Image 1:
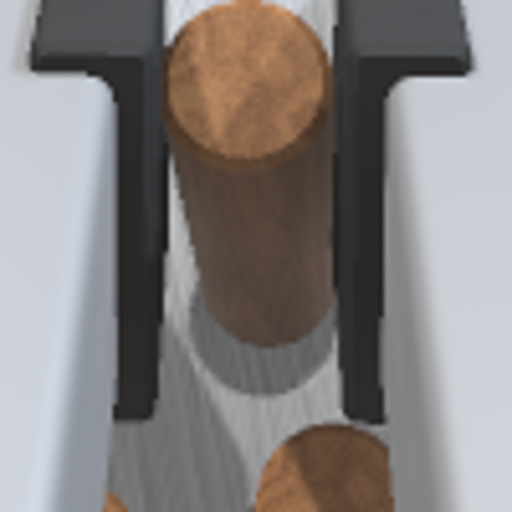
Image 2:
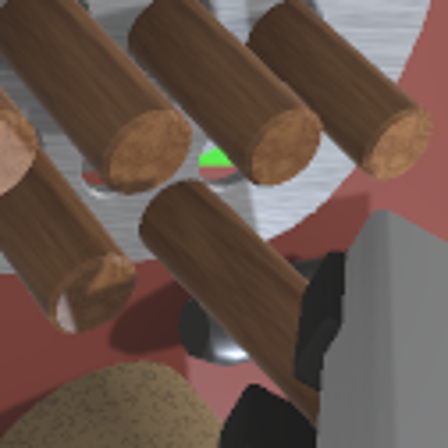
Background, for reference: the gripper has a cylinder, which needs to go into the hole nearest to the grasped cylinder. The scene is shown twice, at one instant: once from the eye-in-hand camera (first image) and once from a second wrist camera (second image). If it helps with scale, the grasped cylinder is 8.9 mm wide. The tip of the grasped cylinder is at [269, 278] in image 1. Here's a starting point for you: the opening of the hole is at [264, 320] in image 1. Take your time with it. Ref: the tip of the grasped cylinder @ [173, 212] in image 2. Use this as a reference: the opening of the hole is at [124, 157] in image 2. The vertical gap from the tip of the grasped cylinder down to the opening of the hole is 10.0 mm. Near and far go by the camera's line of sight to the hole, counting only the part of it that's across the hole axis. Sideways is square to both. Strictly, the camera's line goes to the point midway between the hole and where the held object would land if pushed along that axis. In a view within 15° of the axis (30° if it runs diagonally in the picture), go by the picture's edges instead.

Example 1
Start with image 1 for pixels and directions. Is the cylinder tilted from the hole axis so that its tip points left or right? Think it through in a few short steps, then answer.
Tip at [269, 278]
30 mm back along its center line: [251, 136]
If it were straight, that would be at [289, 134]
The difference has a component of 37.6 px left
At about 18.74 px/mm, that's 37.6 / 18.74 = 2.0 mm
Its rear end leans asin(2.0 / 30) = 4° that way, so its tip points right
=> right
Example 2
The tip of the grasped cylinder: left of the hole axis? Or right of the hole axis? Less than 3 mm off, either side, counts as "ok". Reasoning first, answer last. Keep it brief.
Tip at [269, 278], hole at [264, 320]
Gap along the axis ≈ 10.0 mm
Pushed straight in, it lands at [263, 315]
Its miss has a component of 0.5 px left
Scale that way ≈ 14.71 px/mm
Offset = 0.5 / 14.71 = 0.0 mm
=> ok
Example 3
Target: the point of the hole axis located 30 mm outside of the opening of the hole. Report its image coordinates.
[282, 193]
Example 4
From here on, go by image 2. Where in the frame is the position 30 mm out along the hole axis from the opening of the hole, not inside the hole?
[278, 338]
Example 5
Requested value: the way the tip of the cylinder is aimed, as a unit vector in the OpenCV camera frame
[-0.62, -0.47, 0.63]
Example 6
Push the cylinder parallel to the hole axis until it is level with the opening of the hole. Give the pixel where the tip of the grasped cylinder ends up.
[127, 157]
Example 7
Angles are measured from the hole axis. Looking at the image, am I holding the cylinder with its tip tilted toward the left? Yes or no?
Yes
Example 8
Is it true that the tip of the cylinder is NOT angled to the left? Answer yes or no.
no
